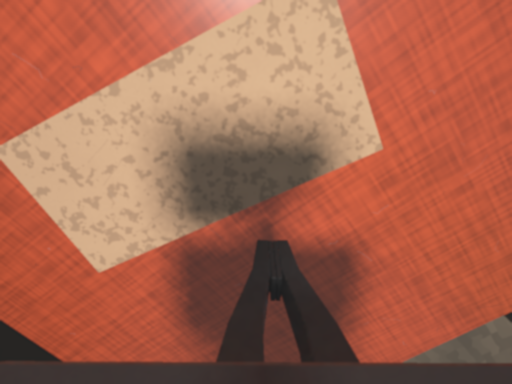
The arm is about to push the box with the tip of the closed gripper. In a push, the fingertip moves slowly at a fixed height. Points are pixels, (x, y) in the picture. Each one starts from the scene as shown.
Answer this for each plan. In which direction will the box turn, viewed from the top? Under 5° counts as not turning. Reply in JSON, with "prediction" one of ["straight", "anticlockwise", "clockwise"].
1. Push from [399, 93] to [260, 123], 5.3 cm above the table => {"prediction": "straight"}
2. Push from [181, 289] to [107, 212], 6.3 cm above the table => {"prediction": "clockwise"}
